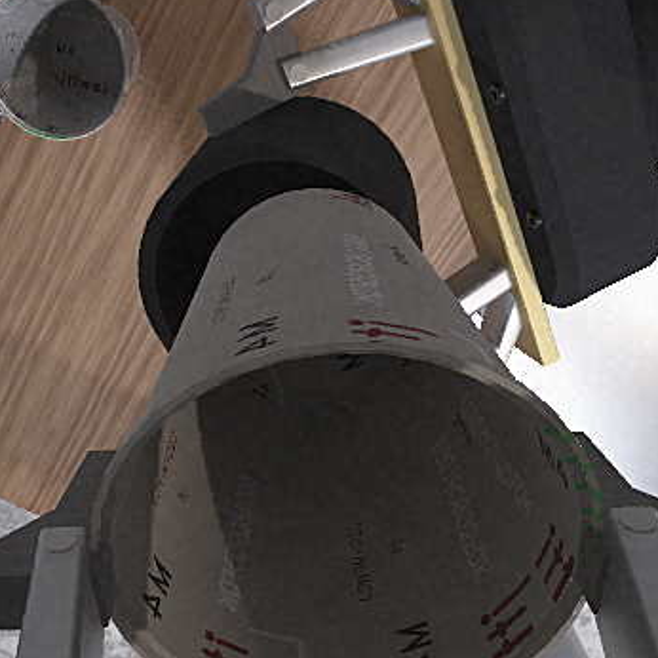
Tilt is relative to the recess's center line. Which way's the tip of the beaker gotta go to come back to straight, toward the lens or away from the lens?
Toward
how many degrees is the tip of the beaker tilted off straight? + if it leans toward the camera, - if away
-2.2°
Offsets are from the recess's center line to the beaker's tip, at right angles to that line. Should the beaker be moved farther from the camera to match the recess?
Yes
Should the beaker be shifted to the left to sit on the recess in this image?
Yes
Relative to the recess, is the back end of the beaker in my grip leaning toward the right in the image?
Yes
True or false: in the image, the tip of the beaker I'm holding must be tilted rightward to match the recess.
True
